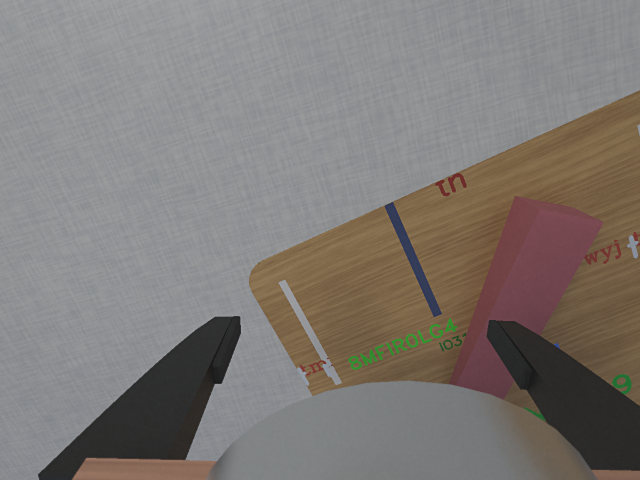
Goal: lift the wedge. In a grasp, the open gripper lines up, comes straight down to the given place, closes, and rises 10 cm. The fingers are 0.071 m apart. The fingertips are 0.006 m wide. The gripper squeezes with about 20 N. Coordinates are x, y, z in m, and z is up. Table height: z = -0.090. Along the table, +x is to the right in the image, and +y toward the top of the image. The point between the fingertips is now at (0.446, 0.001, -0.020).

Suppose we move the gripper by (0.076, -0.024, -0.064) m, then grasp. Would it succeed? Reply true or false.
true
